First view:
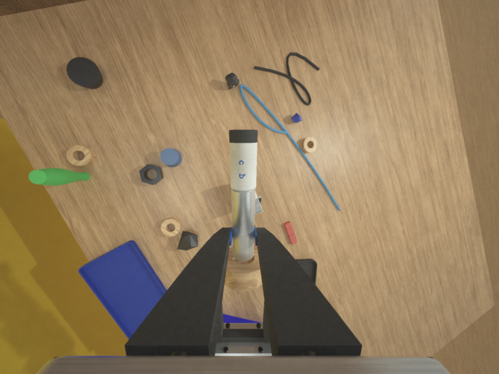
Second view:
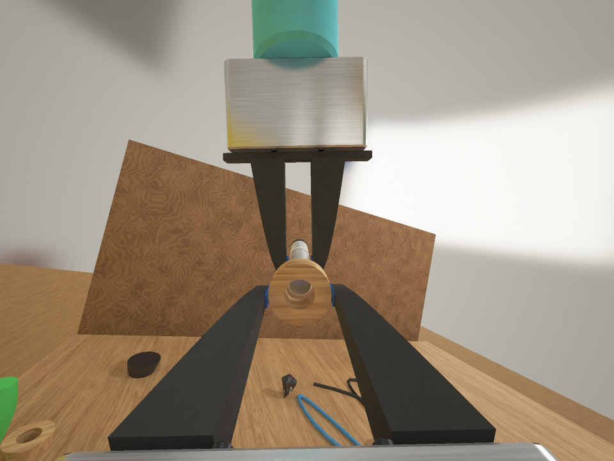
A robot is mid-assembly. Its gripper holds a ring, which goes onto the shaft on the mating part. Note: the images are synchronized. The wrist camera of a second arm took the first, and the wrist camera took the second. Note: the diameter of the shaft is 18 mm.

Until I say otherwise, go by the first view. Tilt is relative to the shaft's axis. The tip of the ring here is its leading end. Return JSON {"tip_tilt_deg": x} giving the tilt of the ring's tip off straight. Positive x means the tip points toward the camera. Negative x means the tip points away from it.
{"tip_tilt_deg": -6.5}
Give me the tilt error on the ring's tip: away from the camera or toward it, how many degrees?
Away from the camera, 6.5°
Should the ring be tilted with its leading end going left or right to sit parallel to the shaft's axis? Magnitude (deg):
Left, 1.5°
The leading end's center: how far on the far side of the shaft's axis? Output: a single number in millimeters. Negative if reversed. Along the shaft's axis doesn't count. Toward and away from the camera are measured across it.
-0.1
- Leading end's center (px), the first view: [243, 257]
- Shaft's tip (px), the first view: [243, 254]
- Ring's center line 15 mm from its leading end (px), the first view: [242, 272]
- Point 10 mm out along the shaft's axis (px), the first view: [243, 264]
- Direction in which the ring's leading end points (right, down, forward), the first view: [0.03, -0.98, -0.20]
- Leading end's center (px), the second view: [300, 286]
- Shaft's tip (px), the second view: [300, 284]
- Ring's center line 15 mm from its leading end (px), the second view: [299, 294]
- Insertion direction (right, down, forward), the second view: [-0.01, -0.18, 0.98]
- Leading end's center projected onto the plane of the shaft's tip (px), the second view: [300, 284]
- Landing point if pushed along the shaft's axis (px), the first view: [243, 254]
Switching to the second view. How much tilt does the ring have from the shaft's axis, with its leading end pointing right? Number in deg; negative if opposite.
1.5
